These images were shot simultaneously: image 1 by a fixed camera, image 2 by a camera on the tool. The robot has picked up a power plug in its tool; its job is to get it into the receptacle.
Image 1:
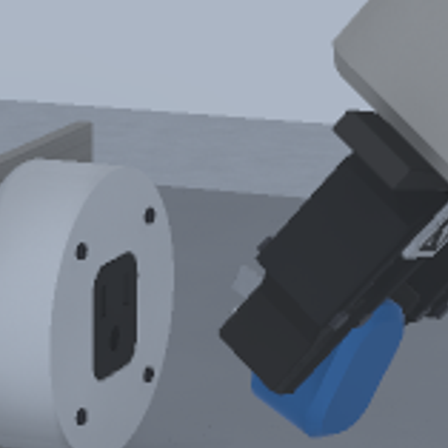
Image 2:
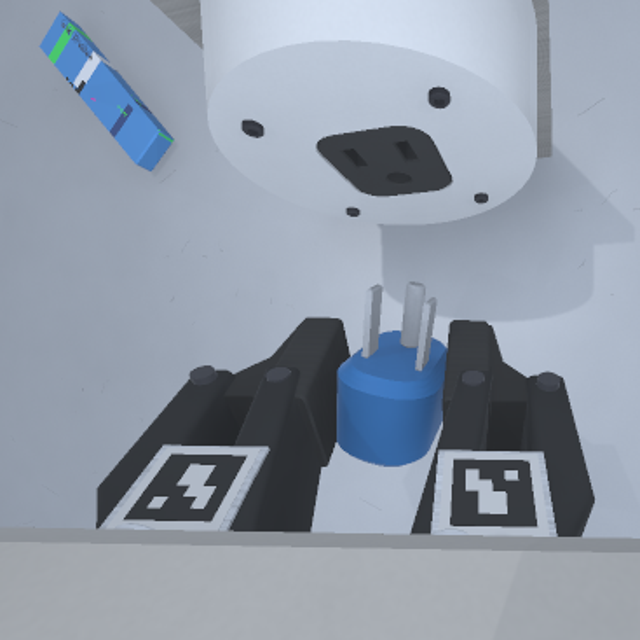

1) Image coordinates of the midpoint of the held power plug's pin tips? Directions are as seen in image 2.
[409, 288]
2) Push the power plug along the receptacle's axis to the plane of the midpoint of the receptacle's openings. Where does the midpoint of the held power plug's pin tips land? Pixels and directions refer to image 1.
[128, 279]
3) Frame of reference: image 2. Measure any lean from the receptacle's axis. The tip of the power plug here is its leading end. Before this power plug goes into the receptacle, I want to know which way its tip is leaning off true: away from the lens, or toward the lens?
Toward the lens
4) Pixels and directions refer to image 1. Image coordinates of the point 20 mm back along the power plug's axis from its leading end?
[304, 335]
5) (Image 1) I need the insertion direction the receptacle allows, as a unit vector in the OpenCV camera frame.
[-0.86, -0.15, 0.48]
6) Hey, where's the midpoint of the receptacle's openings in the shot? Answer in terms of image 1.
[115, 316]
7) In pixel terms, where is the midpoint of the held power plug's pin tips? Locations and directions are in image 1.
[244, 291]
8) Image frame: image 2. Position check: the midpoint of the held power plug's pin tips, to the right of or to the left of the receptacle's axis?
Right
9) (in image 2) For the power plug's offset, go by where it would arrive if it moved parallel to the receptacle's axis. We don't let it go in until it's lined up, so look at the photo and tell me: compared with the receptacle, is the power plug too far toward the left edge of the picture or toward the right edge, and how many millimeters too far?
Toward the right edge, 4 mm
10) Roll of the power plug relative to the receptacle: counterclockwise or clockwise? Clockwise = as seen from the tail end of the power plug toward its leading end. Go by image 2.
Clockwise
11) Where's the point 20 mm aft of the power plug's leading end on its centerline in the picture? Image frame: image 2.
[400, 368]
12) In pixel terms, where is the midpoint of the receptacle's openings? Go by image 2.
[389, 167]
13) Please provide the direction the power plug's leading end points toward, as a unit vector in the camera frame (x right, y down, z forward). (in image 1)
[-0.64, -0.57, 0.52]
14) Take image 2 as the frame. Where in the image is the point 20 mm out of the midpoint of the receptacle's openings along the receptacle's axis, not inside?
[391, 252]
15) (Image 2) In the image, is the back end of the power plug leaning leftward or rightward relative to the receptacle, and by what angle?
Leftward, 7°
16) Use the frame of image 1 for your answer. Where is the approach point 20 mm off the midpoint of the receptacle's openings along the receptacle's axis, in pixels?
[190, 325]
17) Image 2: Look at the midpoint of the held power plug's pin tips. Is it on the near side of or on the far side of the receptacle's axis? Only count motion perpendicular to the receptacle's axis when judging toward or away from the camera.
Near side
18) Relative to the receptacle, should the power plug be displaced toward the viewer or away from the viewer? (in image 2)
Away from the viewer
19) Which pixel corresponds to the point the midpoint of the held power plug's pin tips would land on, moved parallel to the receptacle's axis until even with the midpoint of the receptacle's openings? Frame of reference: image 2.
[406, 145]
